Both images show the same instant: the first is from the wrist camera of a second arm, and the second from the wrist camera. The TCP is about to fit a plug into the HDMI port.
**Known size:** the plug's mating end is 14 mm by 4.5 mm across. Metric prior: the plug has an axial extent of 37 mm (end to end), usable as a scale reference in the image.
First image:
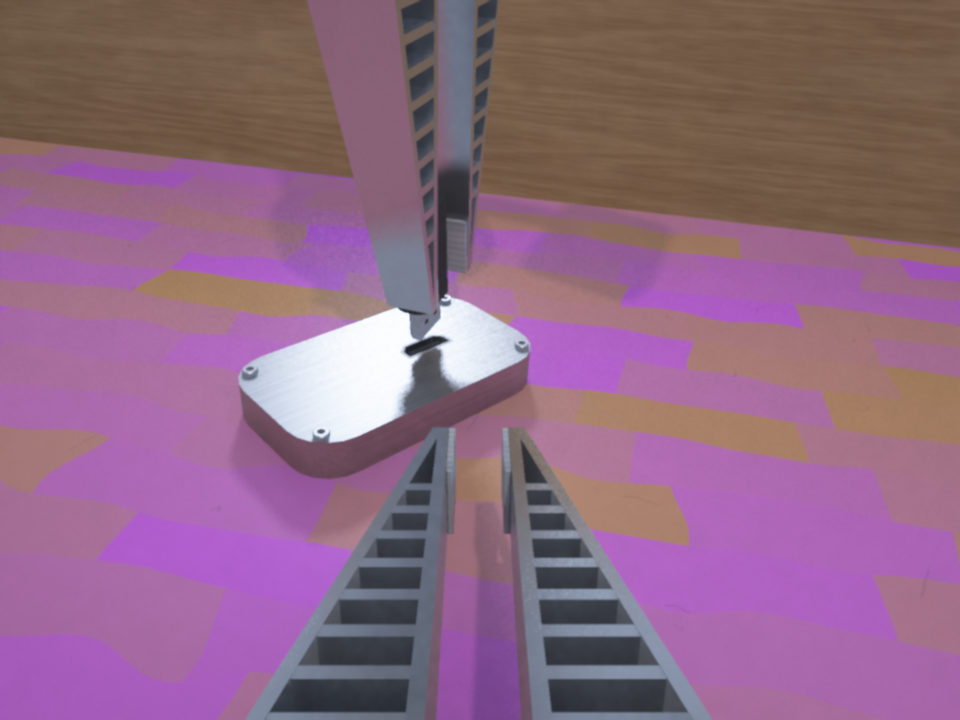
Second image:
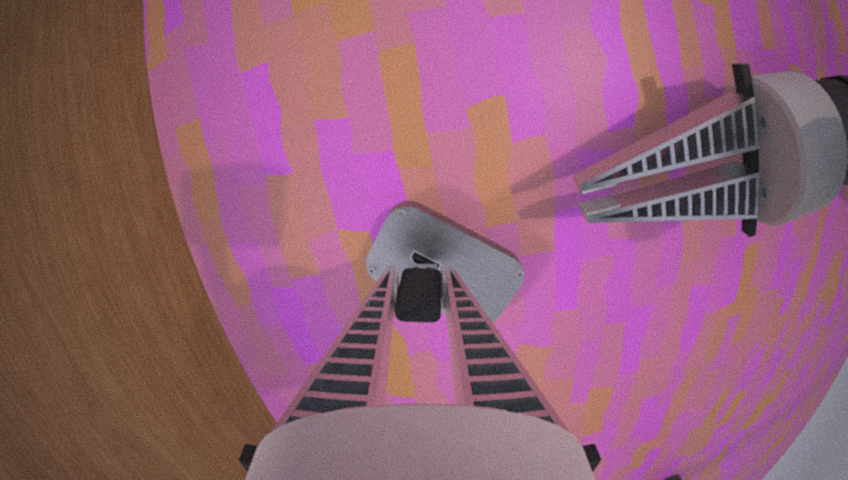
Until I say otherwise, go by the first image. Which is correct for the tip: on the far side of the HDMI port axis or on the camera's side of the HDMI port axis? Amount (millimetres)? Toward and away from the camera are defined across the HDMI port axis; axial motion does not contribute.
far side, 1 mm

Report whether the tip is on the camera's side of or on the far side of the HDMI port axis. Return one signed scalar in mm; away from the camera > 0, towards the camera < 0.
1

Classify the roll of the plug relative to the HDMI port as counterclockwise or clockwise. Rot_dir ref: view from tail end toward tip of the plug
counterclockwise

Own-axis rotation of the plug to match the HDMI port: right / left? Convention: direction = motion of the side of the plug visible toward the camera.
left

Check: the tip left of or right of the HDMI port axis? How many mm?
0 mm

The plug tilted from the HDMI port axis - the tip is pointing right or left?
right

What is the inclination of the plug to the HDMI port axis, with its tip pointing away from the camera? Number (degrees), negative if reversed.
-1
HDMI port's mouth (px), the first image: [424, 345]
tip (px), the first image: [424, 328]
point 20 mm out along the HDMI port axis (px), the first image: [425, 283]
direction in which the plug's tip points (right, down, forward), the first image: [0.00, 0.85, 0.52]
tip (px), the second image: [422, 267]
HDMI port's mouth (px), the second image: [424, 262]
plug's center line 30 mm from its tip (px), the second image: [418, 302]
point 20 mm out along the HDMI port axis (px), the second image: [422, 280]
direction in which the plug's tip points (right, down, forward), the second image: [0.06, -0.40, 0.92]
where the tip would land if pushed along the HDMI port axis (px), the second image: [423, 263]
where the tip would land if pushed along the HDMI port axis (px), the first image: [424, 343]

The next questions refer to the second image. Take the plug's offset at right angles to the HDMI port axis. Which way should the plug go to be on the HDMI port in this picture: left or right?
right

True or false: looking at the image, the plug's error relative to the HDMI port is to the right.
False
